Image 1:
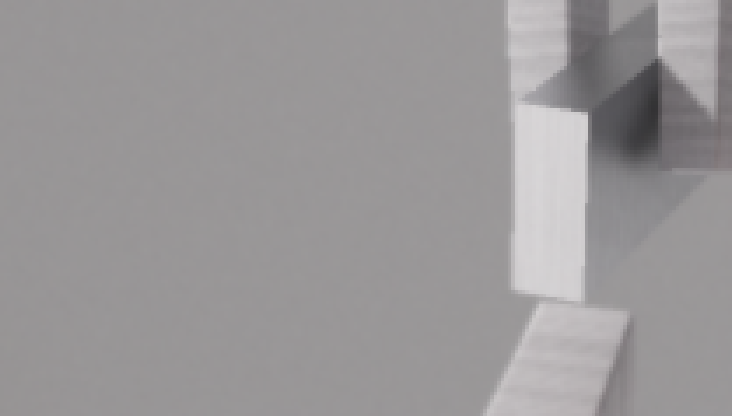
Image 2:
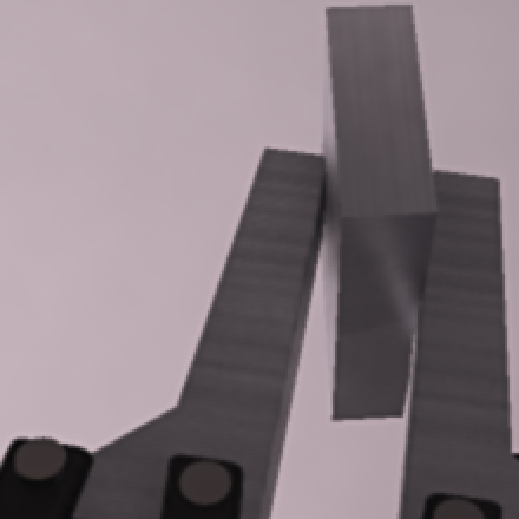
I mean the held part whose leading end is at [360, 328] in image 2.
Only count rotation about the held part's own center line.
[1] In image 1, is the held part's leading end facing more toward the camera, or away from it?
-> Toward
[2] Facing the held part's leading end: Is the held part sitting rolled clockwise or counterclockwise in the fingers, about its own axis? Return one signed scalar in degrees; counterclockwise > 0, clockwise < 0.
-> -12
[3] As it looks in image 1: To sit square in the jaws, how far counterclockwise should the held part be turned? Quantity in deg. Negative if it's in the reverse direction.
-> +12
